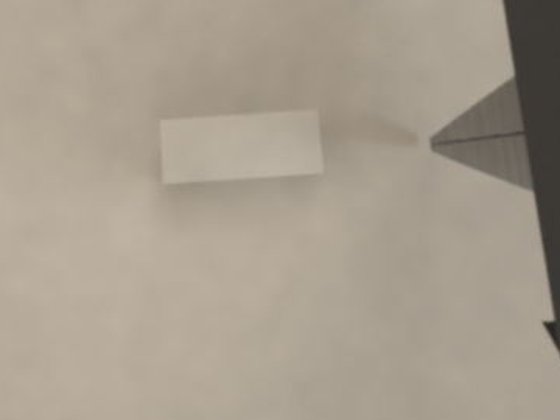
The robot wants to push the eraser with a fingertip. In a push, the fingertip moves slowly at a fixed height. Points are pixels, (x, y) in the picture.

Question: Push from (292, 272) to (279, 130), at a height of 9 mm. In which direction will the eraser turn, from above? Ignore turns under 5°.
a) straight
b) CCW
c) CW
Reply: b
